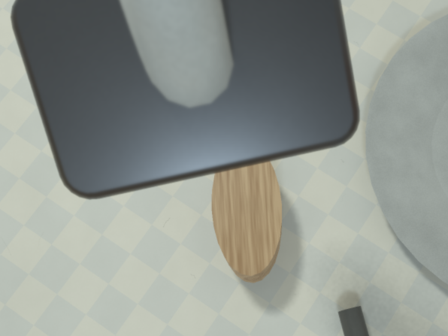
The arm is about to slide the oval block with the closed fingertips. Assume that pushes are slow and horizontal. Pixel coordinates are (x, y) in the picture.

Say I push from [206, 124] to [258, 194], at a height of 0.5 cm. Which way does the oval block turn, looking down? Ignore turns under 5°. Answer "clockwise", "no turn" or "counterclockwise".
clockwise
